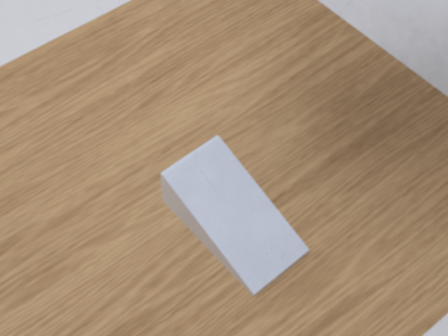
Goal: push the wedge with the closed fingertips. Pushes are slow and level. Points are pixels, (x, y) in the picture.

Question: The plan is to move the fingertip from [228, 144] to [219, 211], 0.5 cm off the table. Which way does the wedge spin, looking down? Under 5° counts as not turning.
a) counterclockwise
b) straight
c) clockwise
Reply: a
